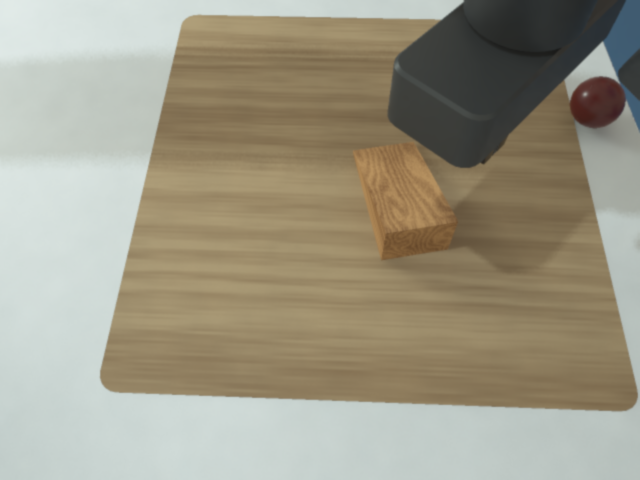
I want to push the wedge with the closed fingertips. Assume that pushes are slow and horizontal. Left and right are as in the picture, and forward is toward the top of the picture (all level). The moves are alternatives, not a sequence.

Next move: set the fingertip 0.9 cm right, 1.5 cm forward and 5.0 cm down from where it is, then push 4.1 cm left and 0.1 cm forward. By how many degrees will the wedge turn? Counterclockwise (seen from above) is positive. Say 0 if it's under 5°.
31

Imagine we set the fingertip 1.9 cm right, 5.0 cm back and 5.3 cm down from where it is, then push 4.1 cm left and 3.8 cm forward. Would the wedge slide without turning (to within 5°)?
Yes

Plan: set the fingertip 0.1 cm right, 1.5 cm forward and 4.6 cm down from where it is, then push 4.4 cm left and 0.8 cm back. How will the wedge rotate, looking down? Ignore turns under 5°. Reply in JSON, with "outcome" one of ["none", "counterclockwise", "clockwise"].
{"outcome": "counterclockwise"}

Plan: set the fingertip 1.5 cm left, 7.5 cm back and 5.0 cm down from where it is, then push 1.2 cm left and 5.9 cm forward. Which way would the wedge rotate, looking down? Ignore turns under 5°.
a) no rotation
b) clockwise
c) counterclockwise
c

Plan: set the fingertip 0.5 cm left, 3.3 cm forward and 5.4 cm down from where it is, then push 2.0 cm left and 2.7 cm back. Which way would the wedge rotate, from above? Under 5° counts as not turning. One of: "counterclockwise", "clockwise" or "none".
counterclockwise

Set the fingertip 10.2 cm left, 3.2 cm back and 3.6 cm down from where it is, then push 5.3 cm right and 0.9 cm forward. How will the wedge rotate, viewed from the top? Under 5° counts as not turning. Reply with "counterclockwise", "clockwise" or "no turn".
counterclockwise

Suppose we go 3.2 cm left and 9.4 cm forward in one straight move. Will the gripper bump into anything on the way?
No.

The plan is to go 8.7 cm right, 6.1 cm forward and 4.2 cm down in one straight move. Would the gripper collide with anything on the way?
Yes
